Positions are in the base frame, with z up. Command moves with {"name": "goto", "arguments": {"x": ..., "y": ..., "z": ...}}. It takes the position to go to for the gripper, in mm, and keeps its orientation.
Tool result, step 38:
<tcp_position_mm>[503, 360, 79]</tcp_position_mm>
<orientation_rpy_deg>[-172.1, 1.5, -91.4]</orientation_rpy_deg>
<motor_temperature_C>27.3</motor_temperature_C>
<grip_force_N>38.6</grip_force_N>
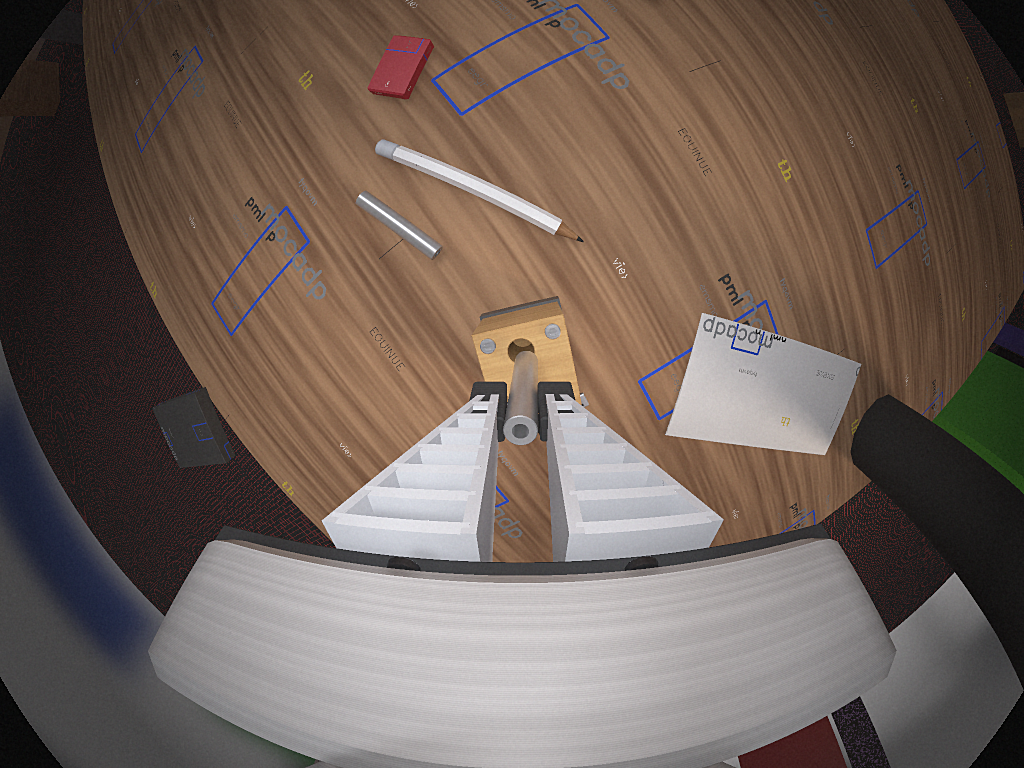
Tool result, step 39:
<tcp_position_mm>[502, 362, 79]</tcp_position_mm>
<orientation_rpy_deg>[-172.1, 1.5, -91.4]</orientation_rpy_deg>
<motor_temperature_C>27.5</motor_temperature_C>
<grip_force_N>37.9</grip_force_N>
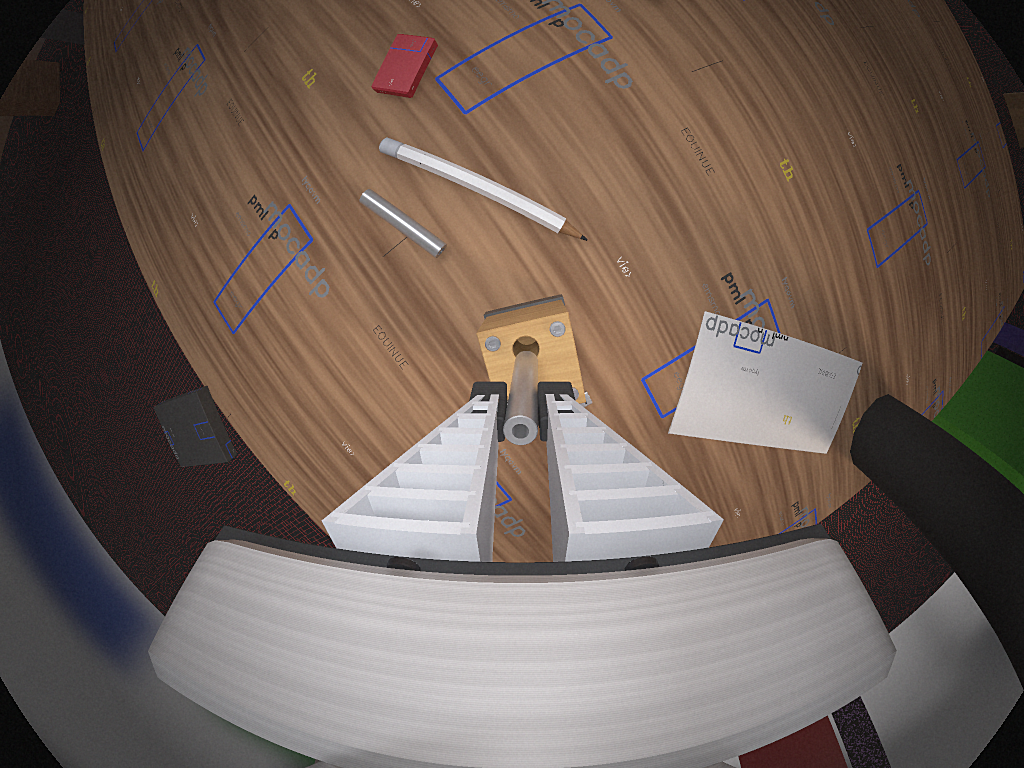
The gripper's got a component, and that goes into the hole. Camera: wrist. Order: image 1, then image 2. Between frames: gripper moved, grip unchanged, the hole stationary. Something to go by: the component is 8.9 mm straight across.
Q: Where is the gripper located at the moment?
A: [502, 362, 79]

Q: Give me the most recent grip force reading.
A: 37.9 N

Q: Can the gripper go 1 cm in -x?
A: {"name": "goto", "arguments": {"x": 492, "y": 362, "z": 79}}
